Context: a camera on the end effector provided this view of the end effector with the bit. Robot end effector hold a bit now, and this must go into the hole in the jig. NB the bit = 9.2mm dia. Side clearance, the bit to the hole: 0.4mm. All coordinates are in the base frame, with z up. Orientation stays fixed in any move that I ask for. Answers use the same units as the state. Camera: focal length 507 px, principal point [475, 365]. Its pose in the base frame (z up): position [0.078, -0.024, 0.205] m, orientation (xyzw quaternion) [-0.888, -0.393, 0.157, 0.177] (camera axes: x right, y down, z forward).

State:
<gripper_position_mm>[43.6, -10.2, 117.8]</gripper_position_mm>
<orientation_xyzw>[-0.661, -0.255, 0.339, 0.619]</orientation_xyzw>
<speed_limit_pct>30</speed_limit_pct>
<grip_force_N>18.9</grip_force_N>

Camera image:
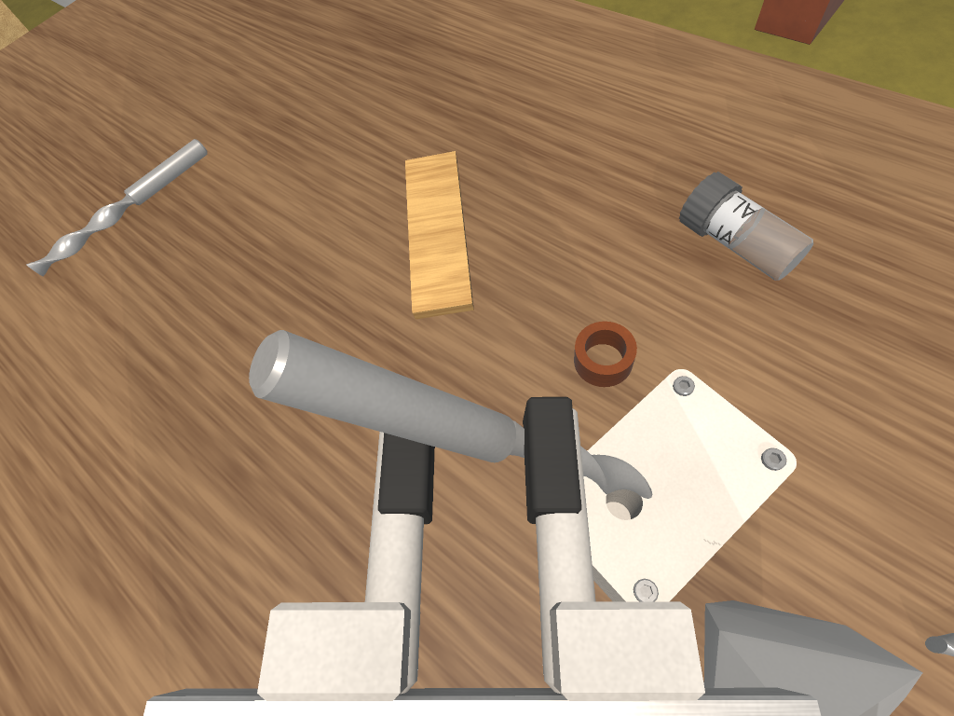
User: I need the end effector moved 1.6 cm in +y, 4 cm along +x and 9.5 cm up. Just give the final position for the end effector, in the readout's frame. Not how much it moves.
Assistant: [83.6, 5.8, 212.8]
